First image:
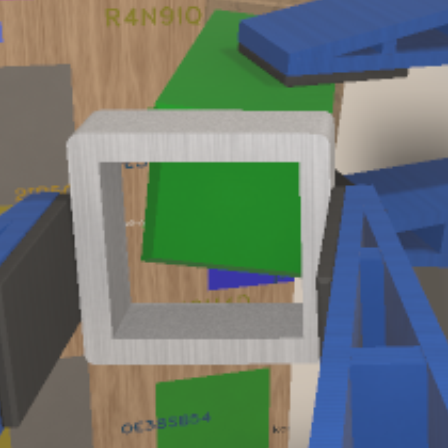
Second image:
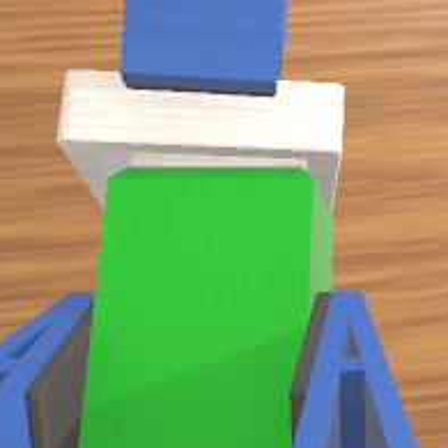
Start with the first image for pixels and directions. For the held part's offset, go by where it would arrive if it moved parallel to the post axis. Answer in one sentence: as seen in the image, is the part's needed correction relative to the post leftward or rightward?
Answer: Its needed correction is rightward.
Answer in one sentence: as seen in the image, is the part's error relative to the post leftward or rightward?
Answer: Its error is leftward.
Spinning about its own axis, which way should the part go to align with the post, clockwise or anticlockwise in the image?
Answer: It should go clockwise.
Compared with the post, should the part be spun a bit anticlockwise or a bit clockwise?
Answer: clockwise
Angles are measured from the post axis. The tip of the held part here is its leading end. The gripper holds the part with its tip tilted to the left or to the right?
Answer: The tip is tilted to the right.
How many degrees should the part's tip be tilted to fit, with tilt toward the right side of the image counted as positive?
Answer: -2°
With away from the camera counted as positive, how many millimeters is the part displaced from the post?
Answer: 4 mm
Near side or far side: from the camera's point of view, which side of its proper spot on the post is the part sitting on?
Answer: Far side
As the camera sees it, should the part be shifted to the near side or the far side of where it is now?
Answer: the near side
